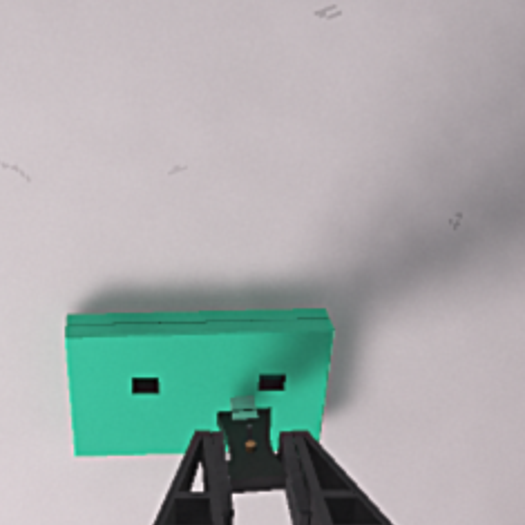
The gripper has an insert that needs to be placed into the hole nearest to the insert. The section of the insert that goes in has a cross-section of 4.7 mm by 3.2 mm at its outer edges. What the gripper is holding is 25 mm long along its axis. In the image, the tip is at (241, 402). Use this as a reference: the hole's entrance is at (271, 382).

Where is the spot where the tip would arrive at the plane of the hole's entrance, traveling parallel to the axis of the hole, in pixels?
(241, 400)
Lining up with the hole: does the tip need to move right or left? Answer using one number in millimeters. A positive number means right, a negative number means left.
6.7
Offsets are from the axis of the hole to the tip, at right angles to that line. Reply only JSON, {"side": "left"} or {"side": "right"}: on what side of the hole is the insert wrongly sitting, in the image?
{"side": "left"}
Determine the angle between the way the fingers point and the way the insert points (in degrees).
0°
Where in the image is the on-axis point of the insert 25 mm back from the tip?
(255, 483)
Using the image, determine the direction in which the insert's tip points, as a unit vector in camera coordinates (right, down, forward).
[-0.01, -0.57, 0.82]
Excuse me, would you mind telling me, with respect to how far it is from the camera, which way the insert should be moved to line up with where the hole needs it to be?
Nearer the camera
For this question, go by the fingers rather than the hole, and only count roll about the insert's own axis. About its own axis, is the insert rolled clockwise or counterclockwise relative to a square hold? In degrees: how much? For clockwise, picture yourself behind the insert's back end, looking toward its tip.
counterclockwise, 6°
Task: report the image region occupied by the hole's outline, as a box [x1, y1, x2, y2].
[257, 374, 286, 391]
